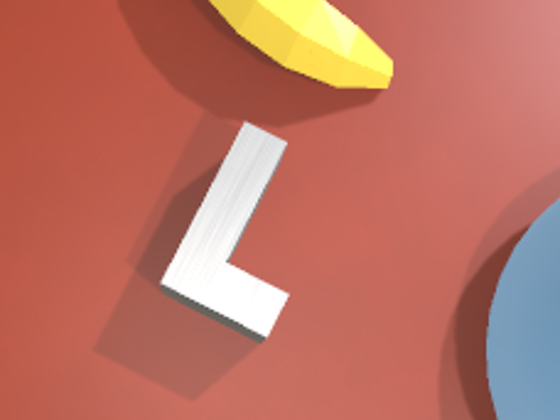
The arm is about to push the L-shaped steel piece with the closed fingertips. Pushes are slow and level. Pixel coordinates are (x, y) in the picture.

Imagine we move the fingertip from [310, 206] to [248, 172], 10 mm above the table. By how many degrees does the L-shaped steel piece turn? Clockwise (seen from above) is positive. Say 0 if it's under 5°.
-21
